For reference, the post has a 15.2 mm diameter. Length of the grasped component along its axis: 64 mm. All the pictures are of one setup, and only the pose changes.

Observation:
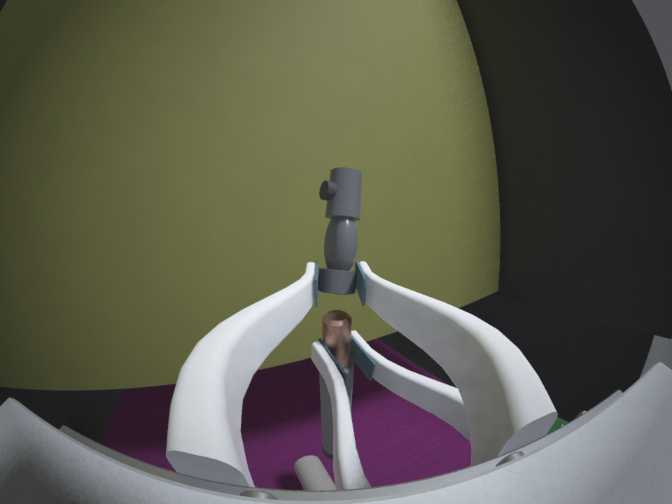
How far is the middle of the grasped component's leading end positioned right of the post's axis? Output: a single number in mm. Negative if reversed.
-0.4
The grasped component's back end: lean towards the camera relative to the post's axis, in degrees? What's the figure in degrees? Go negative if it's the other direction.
-17
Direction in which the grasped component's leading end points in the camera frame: [-0.08, 1.00, -0.02]
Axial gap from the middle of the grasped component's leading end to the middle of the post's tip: 8.9 mm

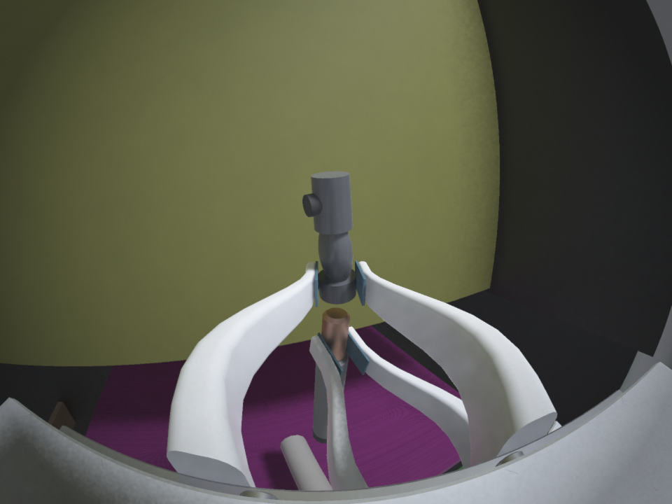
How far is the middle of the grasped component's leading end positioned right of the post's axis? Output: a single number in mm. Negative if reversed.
-0.4
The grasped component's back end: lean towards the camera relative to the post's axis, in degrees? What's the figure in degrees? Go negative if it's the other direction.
7
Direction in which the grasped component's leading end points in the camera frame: [0.06, 0.89, 0.45]
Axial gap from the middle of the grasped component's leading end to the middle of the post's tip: 9.1 mm

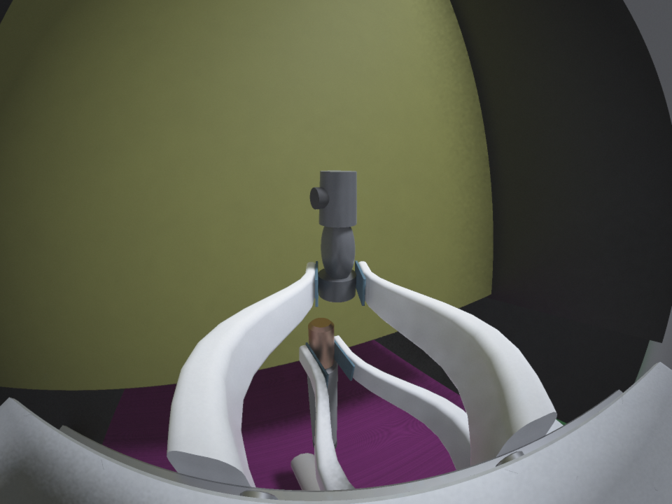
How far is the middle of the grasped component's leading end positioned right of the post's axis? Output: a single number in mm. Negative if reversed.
9.0
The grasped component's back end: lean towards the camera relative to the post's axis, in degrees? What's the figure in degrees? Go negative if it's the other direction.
3
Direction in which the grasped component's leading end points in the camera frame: [-0.01, 0.94, 0.33]
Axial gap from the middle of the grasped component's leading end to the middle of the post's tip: 19.3 mm

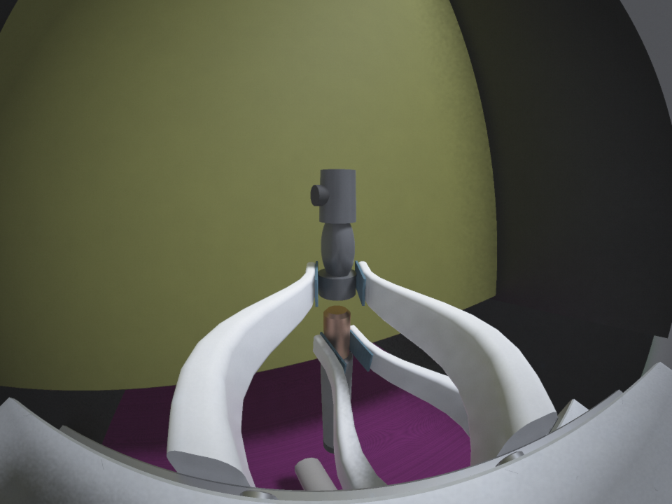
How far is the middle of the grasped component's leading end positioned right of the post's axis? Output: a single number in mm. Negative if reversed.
0.0
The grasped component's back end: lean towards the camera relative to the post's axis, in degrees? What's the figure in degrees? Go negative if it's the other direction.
0
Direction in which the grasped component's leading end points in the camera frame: [-0.01, 0.97, 0.25]
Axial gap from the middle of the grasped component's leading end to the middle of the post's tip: 10.1 mm

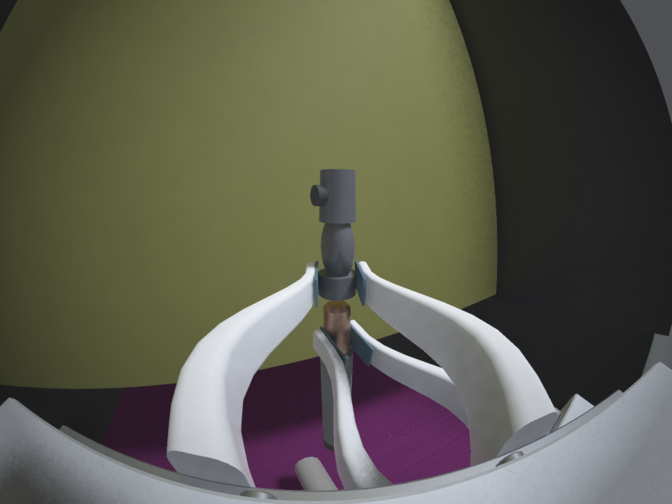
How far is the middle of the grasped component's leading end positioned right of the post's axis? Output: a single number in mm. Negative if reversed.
0.0
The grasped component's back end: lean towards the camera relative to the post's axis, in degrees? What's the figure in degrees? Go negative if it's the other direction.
0
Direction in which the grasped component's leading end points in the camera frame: [0.00, 0.97, 0.25]
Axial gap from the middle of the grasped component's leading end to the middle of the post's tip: 6.5 mm

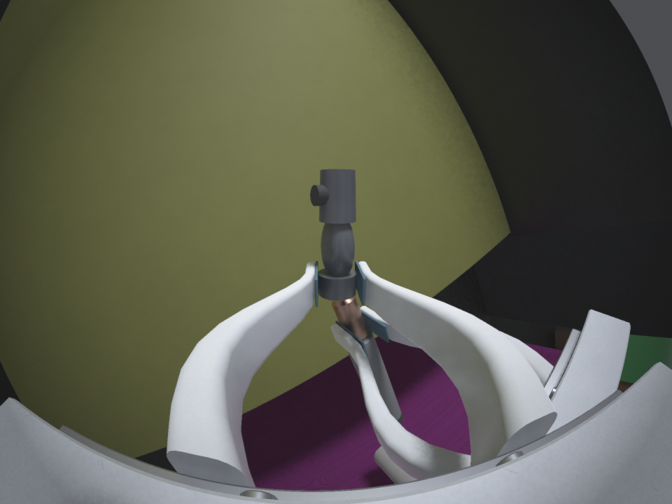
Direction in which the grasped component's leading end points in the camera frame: [0.00, 0.97, 0.25]
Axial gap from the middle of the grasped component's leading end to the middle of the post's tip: 9.9 mm

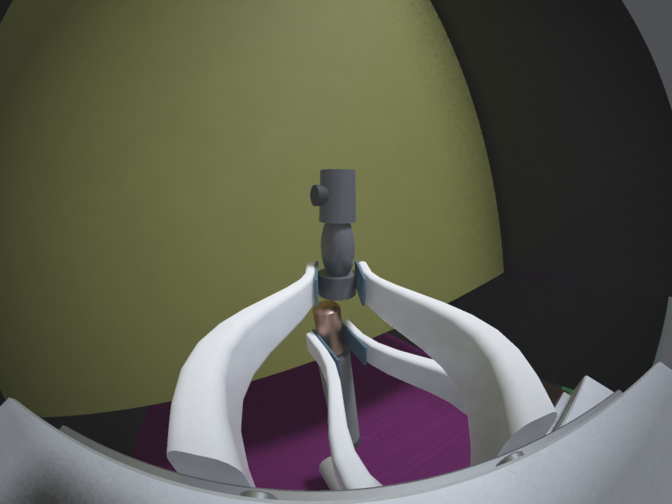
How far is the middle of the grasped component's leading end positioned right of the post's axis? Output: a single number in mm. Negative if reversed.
6.9
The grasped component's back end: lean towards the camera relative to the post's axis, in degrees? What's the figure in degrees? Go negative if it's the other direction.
0
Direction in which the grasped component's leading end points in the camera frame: [0.00, 0.97, 0.25]
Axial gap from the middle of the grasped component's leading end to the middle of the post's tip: 5.1 mm

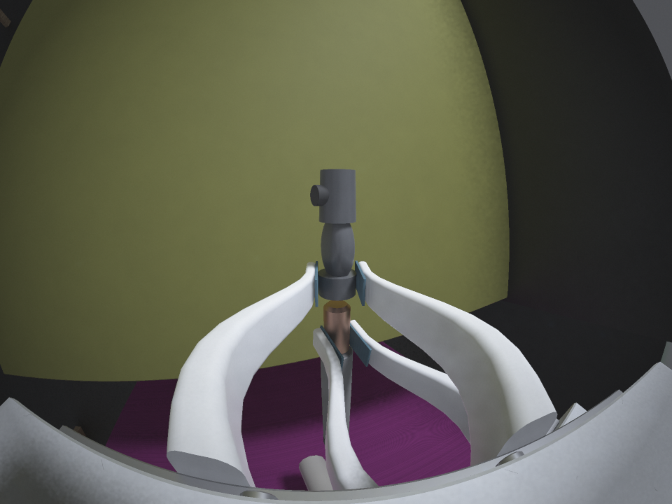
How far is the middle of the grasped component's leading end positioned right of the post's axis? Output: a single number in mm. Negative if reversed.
0.0
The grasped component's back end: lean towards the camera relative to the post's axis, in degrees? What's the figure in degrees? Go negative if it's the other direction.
0
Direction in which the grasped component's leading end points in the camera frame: [0.00, 0.97, 0.25]
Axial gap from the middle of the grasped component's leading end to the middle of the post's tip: 7.3 mm
